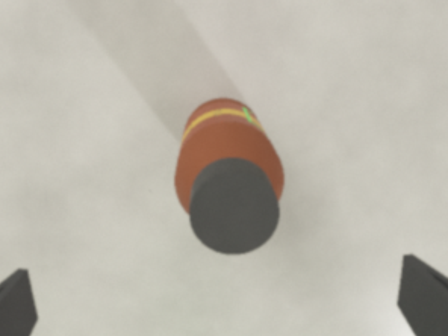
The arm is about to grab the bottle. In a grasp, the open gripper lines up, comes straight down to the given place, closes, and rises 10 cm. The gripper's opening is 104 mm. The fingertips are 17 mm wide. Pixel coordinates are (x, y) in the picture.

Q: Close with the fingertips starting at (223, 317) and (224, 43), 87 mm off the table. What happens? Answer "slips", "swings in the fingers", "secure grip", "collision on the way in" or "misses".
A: secure grip
